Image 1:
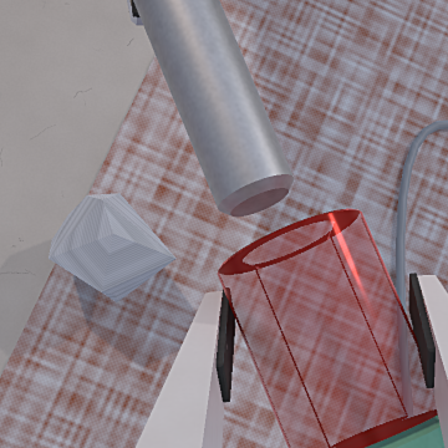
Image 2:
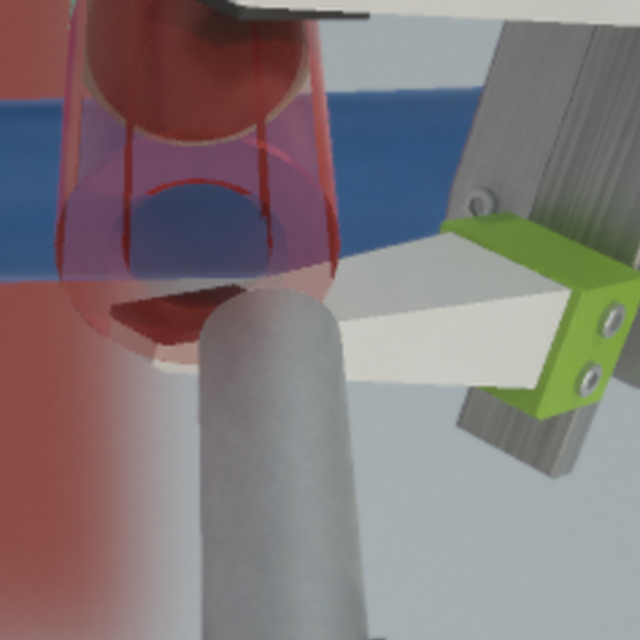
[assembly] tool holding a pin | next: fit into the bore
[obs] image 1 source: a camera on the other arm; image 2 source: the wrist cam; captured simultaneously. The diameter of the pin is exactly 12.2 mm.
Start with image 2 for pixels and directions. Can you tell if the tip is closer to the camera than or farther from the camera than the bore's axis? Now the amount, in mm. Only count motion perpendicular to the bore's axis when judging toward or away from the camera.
Farther, 3.8 mm

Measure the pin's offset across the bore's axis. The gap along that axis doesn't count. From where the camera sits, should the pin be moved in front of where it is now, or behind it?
in front

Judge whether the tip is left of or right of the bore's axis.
Right

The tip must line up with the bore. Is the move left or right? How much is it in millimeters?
Left, 5.9 mm

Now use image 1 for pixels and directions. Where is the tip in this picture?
[259, 202]

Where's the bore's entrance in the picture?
[289, 243]

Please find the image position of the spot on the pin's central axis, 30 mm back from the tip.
[186, 24]

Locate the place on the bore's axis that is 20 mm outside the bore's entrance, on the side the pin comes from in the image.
[241, 129]

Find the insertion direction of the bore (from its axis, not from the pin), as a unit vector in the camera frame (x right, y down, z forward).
[0.38, 0.92, -0.10]

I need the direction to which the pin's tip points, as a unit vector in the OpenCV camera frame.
[0.37, 0.92, -0.10]

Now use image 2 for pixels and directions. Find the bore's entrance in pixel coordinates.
[197, 257]

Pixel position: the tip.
[269, 334]

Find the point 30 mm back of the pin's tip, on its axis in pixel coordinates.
[283, 599]

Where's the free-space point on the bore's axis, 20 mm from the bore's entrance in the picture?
[199, 418]

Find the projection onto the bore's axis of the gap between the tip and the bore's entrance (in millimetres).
5.9 mm

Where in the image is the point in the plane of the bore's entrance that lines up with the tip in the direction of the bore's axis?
[267, 289]

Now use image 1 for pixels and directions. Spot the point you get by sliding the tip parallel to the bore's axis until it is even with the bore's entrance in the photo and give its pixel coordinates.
[274, 239]

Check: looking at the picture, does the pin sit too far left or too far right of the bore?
Too far left

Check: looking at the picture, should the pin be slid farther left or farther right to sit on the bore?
Farther right
